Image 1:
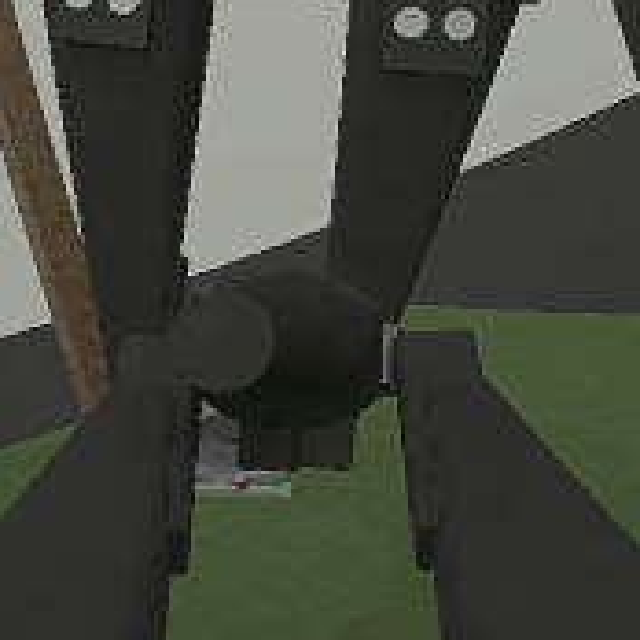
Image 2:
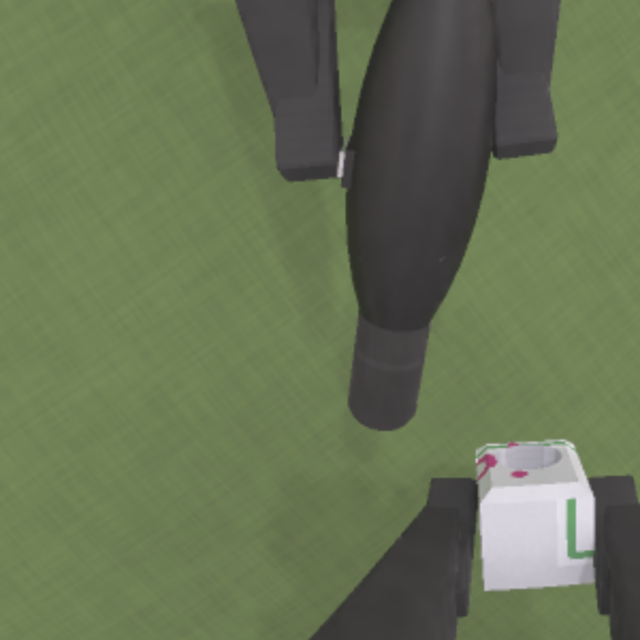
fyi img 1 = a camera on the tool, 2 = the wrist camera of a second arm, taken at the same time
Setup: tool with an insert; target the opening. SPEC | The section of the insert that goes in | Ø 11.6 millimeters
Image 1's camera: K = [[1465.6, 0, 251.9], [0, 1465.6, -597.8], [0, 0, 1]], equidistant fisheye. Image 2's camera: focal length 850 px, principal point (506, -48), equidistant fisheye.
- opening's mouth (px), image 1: (225, 447)
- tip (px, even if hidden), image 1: (384, 361)
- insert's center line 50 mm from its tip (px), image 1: (292, 350)
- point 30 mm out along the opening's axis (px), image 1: (197, 511)
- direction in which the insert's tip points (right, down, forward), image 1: [0.30, 0.61, 0.74]
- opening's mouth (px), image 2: (528, 456)
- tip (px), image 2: (380, 412)
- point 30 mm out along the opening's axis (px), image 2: (524, 317)
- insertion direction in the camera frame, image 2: [0.03, 0.98, -0.18]
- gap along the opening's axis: 18.8 mm
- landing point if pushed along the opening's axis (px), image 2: (387, 507)
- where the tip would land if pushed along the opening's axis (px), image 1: (387, 330)
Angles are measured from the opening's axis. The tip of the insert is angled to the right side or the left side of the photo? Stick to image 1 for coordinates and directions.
It is angled to the right side.
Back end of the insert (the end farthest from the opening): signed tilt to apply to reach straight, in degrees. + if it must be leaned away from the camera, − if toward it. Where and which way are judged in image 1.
15°
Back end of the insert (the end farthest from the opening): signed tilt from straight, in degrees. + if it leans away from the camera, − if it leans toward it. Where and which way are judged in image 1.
-15°
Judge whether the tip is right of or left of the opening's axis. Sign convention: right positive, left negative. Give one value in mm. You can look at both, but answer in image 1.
19.9
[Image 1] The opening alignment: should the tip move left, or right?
left
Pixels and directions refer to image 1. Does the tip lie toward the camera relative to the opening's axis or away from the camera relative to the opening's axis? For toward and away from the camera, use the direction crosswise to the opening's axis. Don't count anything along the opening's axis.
toward
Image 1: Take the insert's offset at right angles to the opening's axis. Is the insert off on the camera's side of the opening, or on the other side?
the camera's side
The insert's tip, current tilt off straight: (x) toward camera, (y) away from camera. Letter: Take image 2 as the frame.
y
